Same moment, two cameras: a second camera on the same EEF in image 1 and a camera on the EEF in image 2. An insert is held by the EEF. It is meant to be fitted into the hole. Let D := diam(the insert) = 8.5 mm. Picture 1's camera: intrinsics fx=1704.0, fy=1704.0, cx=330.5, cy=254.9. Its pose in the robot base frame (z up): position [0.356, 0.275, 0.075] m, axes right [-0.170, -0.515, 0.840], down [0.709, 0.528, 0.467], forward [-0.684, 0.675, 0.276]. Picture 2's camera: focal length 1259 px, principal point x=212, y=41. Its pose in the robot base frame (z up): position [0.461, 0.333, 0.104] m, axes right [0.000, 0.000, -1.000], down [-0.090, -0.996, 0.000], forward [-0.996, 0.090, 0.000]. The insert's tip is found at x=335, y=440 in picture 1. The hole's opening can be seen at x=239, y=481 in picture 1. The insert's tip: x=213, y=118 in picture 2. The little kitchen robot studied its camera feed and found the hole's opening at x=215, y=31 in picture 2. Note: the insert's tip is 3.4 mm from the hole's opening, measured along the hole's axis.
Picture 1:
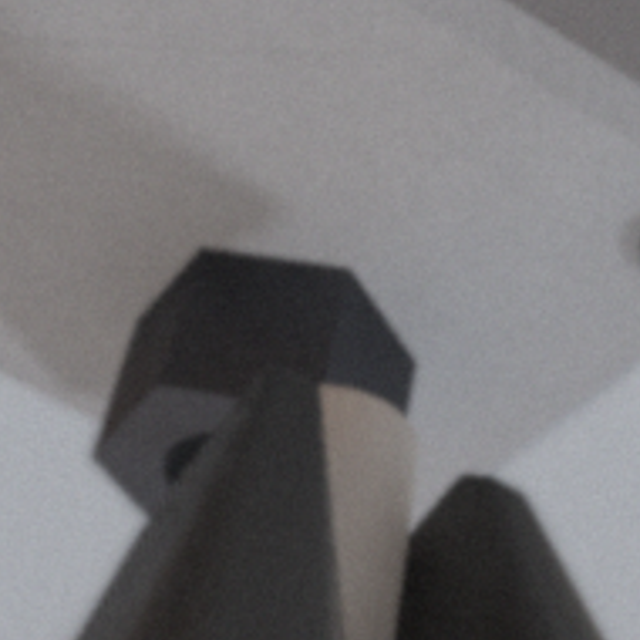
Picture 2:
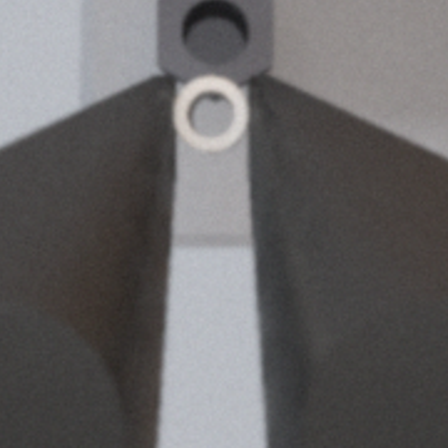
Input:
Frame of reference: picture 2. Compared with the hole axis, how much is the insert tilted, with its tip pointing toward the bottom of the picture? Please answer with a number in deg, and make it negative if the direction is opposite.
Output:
0
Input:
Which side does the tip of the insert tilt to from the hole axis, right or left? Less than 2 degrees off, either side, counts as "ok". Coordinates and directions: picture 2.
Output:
ok
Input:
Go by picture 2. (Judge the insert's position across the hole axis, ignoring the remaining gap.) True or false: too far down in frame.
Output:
True
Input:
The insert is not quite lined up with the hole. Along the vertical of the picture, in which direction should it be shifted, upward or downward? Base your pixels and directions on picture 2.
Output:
Upward
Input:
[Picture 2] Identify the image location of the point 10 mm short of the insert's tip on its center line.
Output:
x=211, y=115
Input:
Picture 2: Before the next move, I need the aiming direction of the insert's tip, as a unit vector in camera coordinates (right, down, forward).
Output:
[0.02, 0.09, 1.00]
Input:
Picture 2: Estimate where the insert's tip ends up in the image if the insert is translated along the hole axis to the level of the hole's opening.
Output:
x=213, y=119
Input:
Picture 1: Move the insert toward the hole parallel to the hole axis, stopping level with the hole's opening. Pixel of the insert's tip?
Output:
x=346, y=387
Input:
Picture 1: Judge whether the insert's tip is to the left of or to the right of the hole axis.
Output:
right
